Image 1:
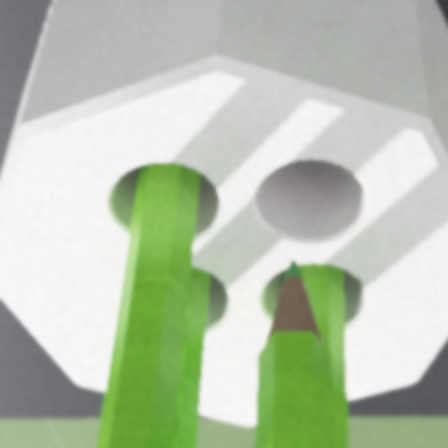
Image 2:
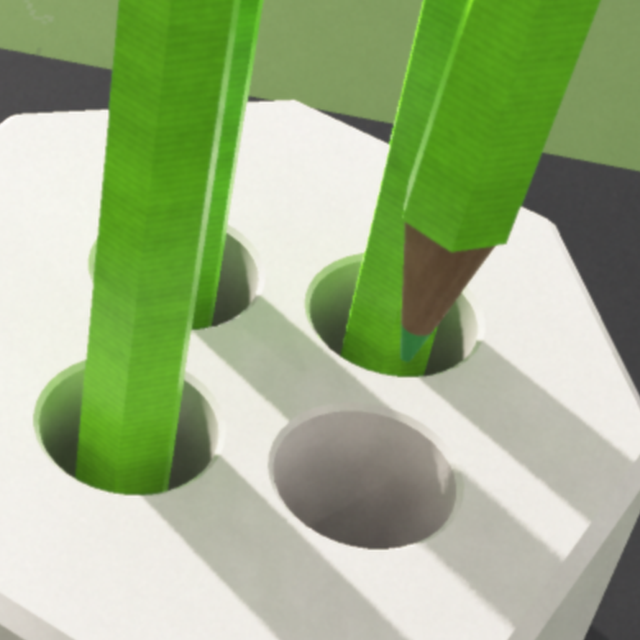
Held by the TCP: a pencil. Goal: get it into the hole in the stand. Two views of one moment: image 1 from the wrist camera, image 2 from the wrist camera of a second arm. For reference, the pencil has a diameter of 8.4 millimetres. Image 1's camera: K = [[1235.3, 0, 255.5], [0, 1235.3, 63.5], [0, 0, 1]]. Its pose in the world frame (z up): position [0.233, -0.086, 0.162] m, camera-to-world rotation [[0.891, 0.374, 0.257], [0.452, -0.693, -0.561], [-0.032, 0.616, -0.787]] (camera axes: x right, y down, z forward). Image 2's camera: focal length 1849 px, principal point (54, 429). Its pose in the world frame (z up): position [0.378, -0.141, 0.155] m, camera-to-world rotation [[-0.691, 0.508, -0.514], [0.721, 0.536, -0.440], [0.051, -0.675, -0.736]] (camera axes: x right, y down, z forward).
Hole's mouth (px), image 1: (311, 202)
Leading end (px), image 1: (293, 262)
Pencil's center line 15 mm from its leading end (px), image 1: (294, 355)
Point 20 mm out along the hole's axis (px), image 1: (311, 322)
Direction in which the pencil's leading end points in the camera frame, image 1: [0.02, -0.58, 0.82]
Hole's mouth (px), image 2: (365, 473)
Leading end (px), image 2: (406, 357)
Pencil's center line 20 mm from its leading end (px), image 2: (477, 154)
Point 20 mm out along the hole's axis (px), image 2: (415, 288)
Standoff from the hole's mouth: 11.1 mm
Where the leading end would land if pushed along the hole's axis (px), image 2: (379, 456)
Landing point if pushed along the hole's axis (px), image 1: (294, 198)
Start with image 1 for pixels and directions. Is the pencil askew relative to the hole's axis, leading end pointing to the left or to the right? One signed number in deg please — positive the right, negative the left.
-1
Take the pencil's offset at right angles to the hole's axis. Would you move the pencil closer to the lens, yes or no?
No
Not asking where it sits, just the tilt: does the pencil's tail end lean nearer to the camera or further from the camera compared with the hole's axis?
Nearer
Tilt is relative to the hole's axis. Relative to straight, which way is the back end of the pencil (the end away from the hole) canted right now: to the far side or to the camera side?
Camera side
